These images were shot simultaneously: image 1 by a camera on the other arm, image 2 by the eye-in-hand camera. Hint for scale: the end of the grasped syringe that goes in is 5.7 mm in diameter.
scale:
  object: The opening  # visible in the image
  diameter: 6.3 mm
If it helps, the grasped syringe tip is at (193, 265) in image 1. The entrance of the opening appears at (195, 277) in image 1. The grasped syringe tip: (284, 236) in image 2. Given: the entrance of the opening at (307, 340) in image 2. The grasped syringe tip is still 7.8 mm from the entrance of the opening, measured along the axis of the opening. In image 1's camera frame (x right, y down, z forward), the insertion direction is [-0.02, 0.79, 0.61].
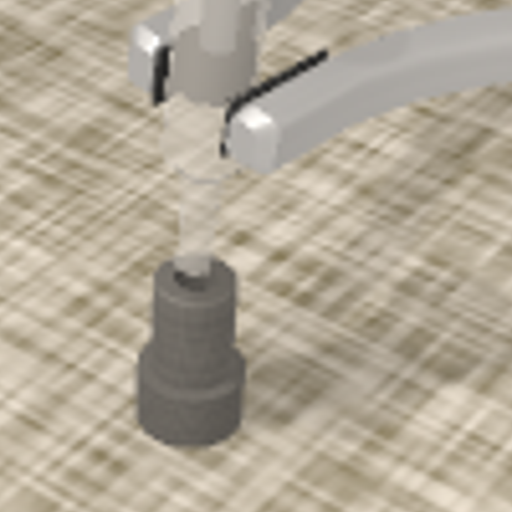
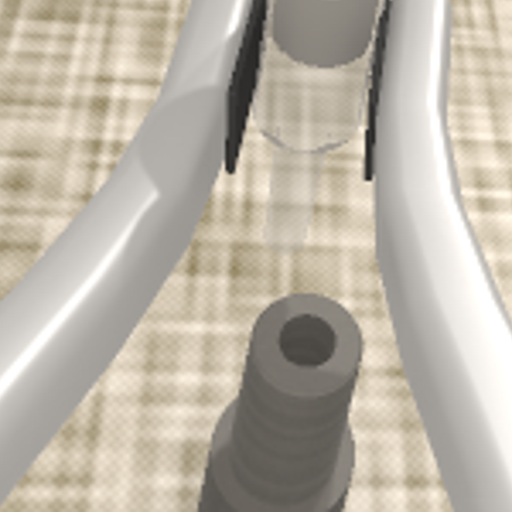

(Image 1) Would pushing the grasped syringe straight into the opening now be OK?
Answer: No. Swing the grasped syringe's rear end 2.6° left, pivoting on its lower end. Move the grasped syringe 7.3 mm farther from the camera. Then guide it straight in.
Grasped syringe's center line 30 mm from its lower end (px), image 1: (213, 81)
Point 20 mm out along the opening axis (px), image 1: (201, 164)
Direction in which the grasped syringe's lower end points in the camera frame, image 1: [-0.06, 0.80, 0.60]
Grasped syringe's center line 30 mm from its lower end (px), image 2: (322, 25)
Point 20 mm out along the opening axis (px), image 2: (339, 199)
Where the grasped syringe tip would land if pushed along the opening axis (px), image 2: (273, 289)
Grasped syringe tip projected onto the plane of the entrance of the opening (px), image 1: (191, 309)

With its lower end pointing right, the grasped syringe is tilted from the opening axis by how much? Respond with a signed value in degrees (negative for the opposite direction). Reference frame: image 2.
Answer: 1.2
